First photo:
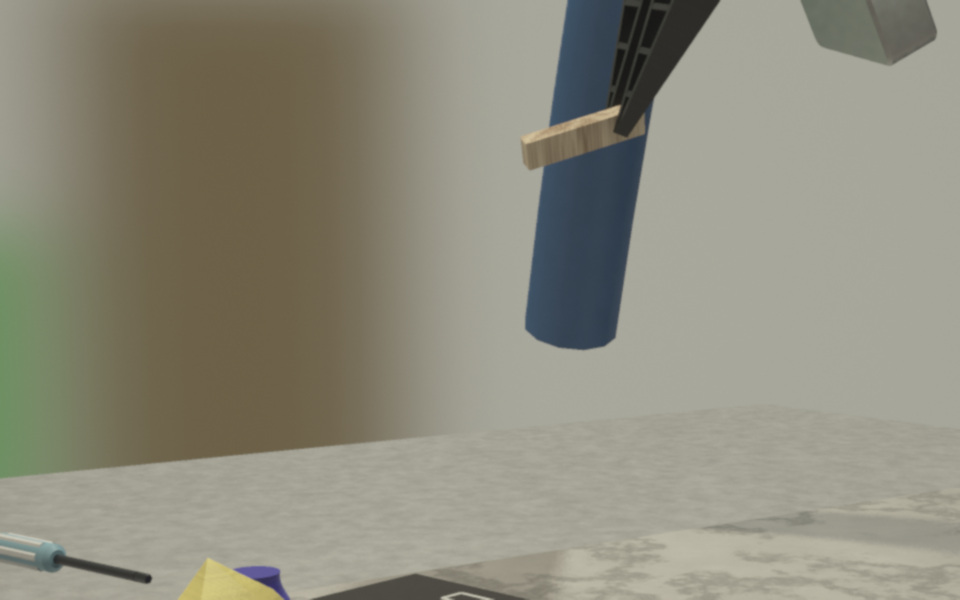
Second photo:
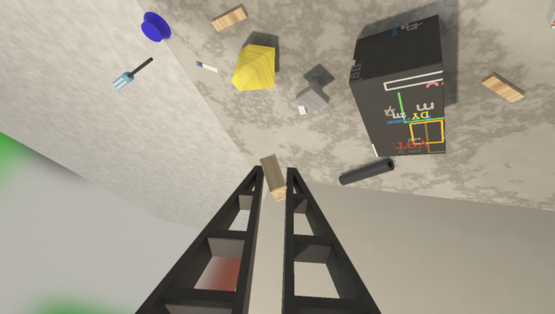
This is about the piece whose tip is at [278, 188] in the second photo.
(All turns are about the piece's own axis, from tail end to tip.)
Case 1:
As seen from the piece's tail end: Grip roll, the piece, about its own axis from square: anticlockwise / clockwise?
anticlockwise
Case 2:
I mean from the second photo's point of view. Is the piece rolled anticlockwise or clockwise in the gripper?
anticlockwise
